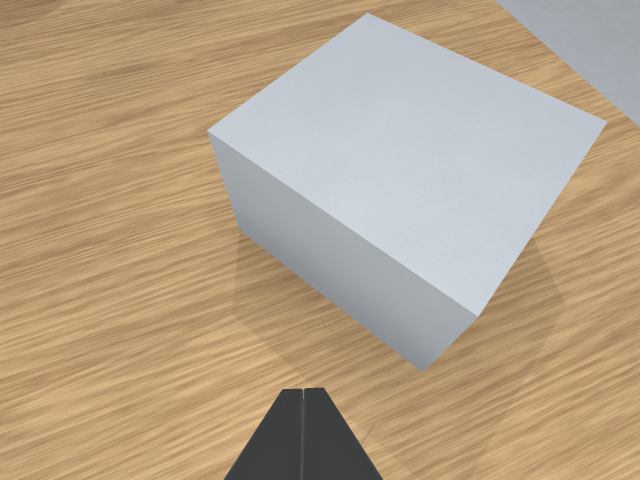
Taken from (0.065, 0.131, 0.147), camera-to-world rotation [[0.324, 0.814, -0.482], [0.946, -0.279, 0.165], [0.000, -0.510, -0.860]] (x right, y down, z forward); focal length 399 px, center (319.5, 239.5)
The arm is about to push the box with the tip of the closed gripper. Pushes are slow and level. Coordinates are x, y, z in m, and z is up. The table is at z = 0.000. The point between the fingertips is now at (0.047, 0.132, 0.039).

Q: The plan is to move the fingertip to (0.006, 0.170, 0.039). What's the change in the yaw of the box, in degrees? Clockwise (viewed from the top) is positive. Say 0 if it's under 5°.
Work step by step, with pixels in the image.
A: The push goes from (303, 398) to (374, 228).
In the image, it goes mostly up.
The center of mass is at (393, 184). Projected to the push's height, it's at (398, 167).
The push's line passes through the center of mass.
Pushing up, through the center of mass, slides it with almost no turn.
Answer: 0

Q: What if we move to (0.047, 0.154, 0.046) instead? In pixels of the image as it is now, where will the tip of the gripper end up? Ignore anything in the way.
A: (384, 363)

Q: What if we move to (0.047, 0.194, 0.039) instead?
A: (512, 322)

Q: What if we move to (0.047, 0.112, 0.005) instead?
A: (246, 438)

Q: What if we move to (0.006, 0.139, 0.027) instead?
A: (286, 274)

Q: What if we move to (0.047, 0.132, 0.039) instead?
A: (301, 399)
